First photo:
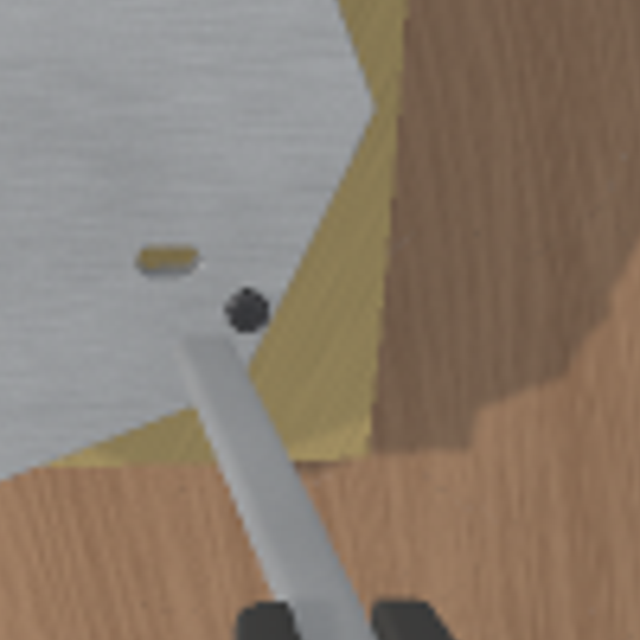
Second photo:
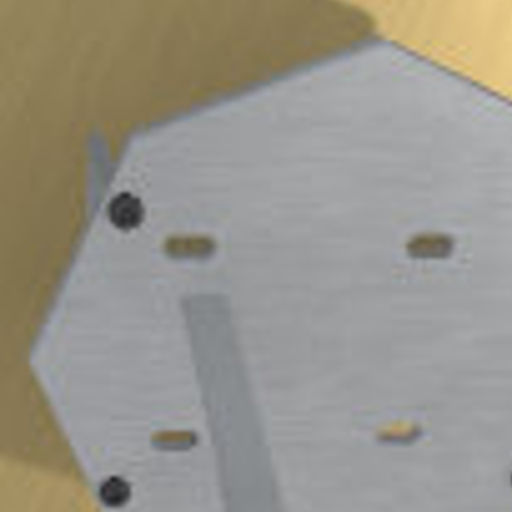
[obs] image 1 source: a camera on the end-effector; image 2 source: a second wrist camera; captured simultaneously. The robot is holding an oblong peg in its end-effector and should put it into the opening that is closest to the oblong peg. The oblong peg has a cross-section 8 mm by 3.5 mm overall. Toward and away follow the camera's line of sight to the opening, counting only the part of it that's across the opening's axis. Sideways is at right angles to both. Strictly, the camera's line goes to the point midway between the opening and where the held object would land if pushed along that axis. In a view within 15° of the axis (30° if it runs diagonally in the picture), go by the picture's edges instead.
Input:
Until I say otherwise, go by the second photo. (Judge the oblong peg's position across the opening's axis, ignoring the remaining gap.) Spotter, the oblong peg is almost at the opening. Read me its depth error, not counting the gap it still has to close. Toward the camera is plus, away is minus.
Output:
+2 mm
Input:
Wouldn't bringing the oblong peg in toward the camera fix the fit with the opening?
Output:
No
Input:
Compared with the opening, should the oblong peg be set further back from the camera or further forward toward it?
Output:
Further back
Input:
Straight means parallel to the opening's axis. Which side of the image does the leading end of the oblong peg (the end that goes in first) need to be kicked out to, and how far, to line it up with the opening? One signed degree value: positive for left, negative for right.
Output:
3°
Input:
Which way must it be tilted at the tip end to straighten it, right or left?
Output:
left
